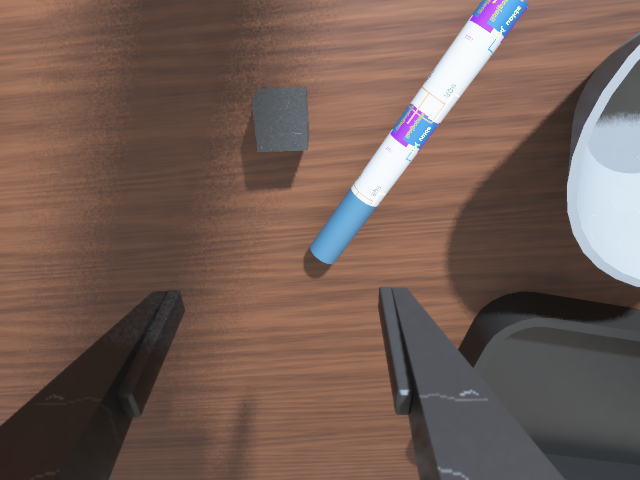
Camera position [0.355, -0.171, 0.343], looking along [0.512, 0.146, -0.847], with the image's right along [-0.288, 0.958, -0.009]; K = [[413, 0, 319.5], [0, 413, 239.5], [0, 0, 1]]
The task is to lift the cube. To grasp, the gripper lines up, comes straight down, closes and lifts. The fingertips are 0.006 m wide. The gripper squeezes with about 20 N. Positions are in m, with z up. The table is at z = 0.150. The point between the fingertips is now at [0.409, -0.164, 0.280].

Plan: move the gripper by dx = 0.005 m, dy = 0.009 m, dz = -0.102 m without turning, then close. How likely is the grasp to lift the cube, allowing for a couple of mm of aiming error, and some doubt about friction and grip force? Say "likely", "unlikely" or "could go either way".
unlikely
